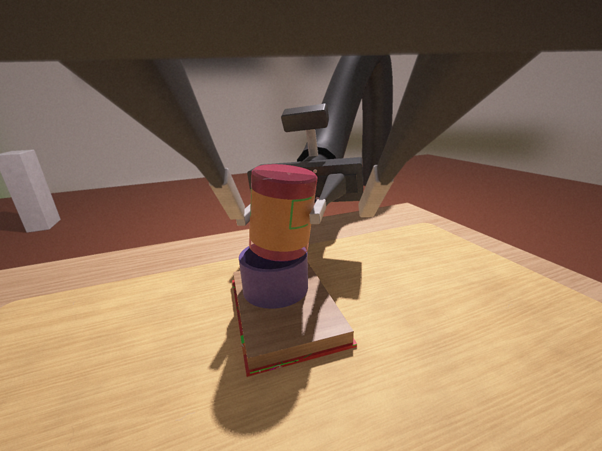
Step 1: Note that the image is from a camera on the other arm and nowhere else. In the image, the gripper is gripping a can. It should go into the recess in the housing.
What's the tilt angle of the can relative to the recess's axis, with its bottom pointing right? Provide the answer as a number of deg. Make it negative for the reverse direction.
-8
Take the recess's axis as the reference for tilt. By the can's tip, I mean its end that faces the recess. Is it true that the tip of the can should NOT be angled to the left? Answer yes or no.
yes
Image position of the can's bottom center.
[278, 246]
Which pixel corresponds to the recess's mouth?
[273, 253]
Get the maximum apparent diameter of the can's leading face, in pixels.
55
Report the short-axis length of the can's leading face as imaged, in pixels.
27
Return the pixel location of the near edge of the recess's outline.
[274, 269]
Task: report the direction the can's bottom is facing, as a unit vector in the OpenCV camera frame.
[-0.11, 0.90, 0.42]
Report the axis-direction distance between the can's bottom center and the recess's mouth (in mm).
8.7
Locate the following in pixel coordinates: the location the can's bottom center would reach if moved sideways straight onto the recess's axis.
[272, 246]
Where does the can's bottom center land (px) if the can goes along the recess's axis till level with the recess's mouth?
[279, 254]
